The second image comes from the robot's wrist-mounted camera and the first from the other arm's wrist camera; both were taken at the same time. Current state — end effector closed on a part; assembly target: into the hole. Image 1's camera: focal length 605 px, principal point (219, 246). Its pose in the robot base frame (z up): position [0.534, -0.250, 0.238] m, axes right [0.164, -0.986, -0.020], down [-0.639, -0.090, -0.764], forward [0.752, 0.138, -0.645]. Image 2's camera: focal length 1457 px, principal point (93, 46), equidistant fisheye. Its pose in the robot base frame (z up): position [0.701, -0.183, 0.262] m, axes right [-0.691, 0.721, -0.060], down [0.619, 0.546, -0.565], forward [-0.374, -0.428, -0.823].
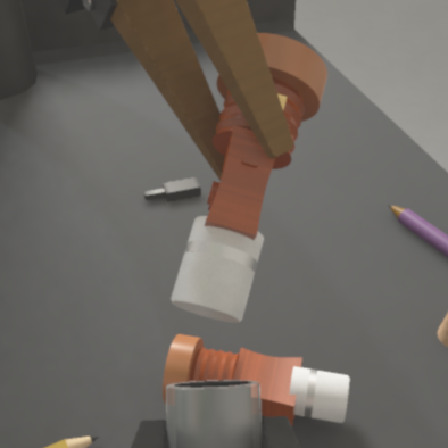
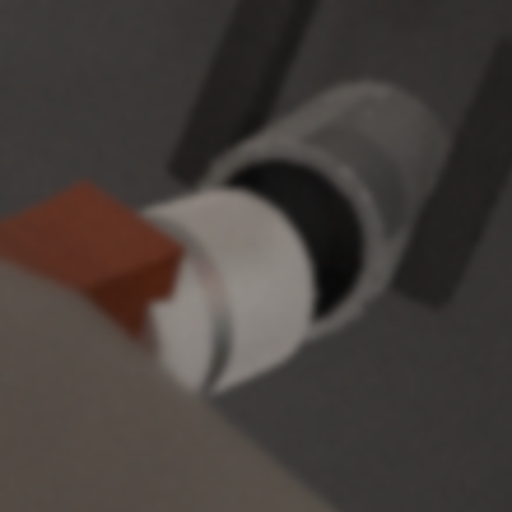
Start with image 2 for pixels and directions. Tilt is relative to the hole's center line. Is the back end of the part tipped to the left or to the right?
left
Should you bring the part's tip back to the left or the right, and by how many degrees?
The left, 18.8°
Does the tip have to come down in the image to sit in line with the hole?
Yes
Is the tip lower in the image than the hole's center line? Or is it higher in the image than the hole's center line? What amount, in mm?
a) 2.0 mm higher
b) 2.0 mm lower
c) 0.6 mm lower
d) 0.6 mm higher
a
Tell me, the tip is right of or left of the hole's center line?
Right
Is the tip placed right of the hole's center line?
Yes
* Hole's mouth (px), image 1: (212, 383)
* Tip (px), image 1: (205, 312)
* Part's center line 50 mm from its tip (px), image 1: (252, 149)
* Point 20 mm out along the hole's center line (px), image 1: (210, 310)
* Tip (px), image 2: (242, 278)
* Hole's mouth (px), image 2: (281, 243)
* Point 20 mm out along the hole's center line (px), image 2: (222, 294)
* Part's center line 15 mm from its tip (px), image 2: (149, 312)
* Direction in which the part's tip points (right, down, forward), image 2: [0.71, -0.12, 0.70]
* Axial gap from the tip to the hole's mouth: 19.5 mm
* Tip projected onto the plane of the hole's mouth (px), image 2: (298, 230)
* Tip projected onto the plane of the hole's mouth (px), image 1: (208, 384)
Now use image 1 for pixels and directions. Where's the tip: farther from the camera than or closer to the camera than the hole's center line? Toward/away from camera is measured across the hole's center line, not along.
Closer
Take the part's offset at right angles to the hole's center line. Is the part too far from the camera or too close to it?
Too close to the camera, by 2.6 mm.
